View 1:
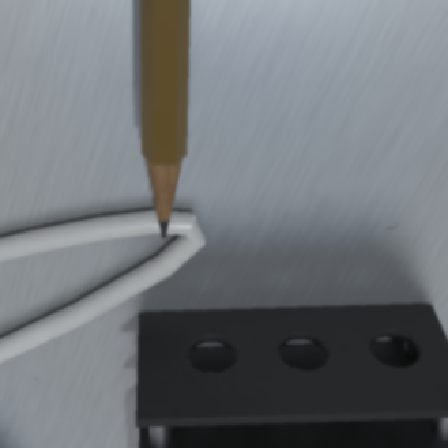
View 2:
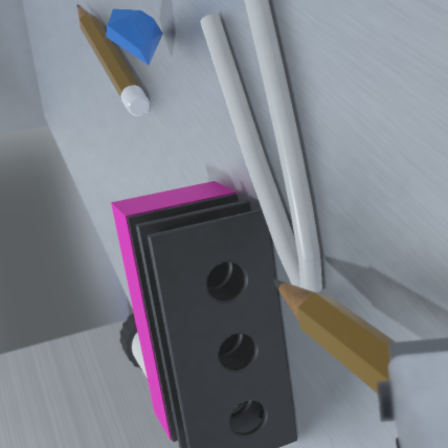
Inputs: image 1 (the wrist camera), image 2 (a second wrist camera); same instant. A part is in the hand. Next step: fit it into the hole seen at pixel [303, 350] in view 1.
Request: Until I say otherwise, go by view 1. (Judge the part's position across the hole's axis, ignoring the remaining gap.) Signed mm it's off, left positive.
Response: 35.9 mm
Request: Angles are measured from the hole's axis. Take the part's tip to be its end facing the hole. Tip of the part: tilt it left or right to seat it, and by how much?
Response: Right by 2°
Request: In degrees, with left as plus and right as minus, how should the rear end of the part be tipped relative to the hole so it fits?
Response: +2°
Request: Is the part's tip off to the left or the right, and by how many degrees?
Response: The left, 2°
